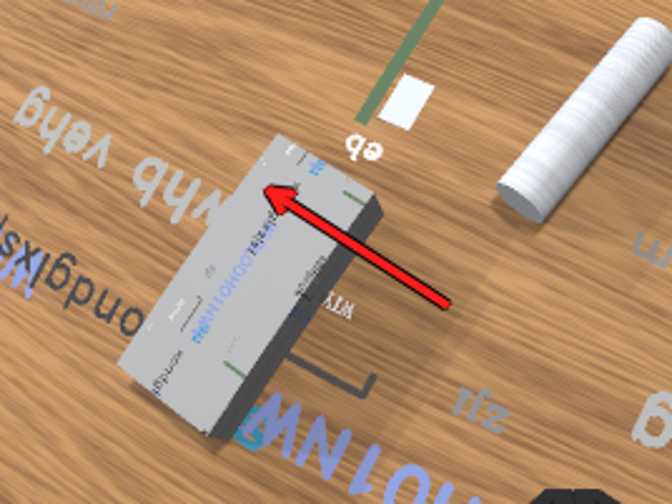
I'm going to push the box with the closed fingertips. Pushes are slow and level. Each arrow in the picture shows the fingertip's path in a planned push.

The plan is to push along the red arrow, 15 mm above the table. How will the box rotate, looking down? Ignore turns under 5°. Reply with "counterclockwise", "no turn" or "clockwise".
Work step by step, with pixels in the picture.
The push goes from (445, 304) to (269, 191).
In the picture, it goes mostly left.
The center of mass is at (251, 287). Projected to the push's height, it's at (248, 284).
The push's line passes above the center of mass.
Pushing left, above the center of mass, turns it counterclockwise.
Answer: counterclockwise
